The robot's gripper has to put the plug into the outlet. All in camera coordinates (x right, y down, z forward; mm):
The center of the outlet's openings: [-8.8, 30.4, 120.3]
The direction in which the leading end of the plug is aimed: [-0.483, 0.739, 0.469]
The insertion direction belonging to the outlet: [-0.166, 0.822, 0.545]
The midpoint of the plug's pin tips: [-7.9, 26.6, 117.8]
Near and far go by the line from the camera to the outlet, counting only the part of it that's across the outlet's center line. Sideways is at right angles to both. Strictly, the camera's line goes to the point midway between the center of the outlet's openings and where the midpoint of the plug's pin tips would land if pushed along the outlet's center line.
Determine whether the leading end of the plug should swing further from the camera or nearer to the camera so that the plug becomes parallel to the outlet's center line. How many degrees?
further, 3°
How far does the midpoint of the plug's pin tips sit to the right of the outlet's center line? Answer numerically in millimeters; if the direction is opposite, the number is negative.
0
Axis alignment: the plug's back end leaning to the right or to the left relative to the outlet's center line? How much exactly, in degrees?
right, 19°
